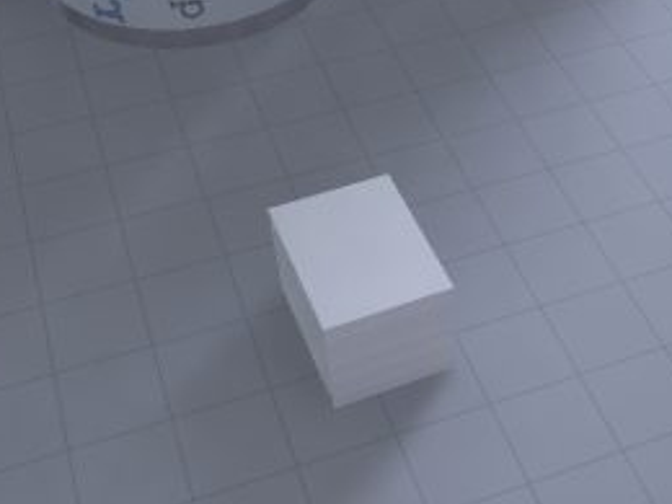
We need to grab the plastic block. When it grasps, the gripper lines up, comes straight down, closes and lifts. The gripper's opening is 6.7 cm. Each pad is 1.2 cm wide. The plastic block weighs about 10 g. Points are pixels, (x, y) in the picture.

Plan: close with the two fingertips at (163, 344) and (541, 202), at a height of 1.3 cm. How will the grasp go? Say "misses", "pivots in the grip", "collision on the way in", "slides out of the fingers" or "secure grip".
secure grip
